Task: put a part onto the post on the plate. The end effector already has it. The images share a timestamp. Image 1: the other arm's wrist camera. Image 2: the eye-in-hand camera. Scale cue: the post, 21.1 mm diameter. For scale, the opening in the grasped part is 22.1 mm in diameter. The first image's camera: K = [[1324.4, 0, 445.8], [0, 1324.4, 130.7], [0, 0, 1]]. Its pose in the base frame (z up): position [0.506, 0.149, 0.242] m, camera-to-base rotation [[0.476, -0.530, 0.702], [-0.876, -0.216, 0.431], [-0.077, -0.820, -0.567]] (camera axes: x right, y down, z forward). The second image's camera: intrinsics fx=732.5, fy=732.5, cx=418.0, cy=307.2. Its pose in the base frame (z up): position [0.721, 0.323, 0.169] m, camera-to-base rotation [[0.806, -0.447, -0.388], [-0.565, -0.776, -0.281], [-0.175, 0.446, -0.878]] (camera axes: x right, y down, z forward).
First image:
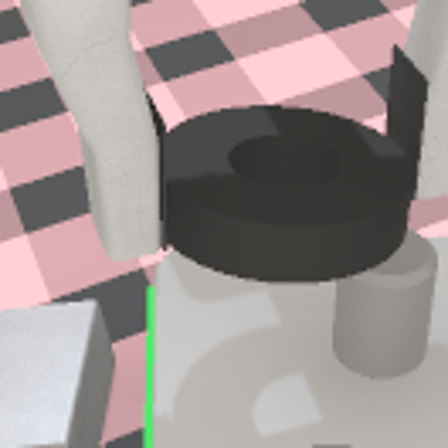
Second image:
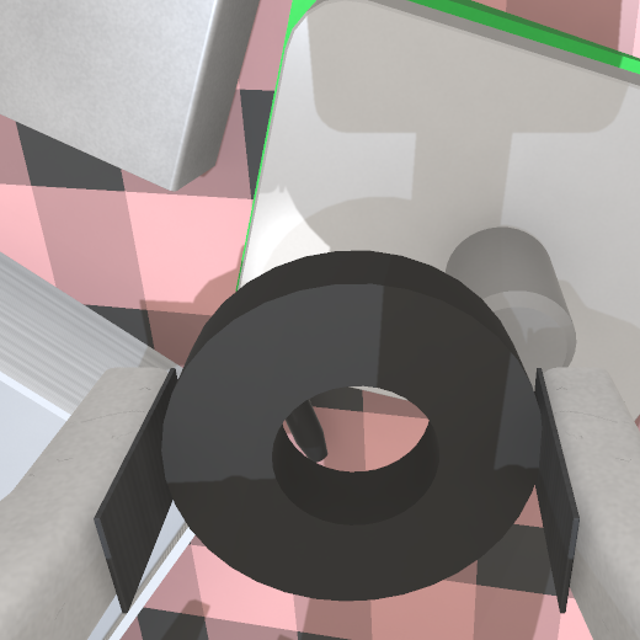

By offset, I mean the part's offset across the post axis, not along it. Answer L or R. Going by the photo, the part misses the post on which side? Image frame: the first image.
L
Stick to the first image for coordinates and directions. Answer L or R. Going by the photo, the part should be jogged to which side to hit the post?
R
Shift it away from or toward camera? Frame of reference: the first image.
Away
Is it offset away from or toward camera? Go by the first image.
Toward
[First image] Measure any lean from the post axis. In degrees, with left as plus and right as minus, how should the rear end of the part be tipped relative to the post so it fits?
+1.7°
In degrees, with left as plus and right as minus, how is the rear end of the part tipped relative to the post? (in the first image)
-1.7°
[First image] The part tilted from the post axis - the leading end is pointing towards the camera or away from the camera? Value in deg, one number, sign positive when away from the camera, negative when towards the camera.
-7.4
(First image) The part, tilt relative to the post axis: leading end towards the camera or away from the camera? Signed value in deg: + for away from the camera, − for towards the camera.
-7.4
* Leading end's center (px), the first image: [280, 215]
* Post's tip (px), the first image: [389, 248]
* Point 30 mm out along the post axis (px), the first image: [401, 129]
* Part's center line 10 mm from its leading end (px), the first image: [284, 170]
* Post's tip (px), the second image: [514, 352]
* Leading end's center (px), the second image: [356, 410]
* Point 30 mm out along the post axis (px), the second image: [540, 480]
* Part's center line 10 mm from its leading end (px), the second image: [356, 449]
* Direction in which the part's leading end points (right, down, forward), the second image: [-0.08, -0.40, 0.91]
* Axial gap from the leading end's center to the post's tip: 14.8 mm
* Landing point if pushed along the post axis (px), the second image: [362, 354]
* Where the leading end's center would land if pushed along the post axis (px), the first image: [278, 274]
